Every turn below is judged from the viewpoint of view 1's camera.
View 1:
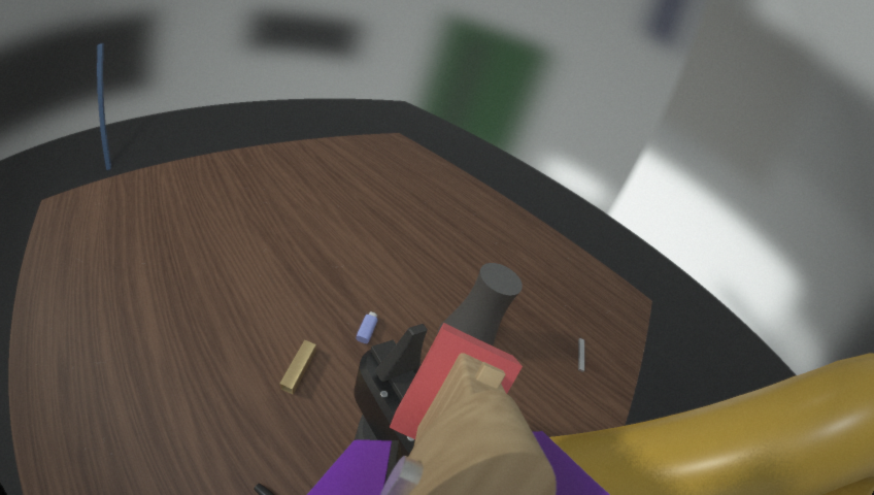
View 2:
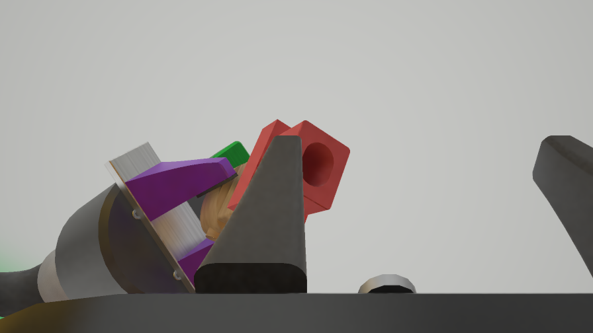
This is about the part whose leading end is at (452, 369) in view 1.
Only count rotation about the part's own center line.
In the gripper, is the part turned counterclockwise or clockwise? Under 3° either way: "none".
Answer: Clockwise
